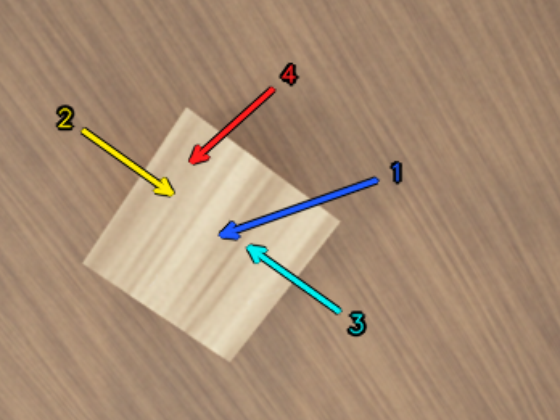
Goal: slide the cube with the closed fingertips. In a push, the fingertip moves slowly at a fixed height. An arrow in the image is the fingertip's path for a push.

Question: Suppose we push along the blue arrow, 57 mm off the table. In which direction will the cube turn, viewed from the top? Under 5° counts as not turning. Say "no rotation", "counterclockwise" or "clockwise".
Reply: clockwise
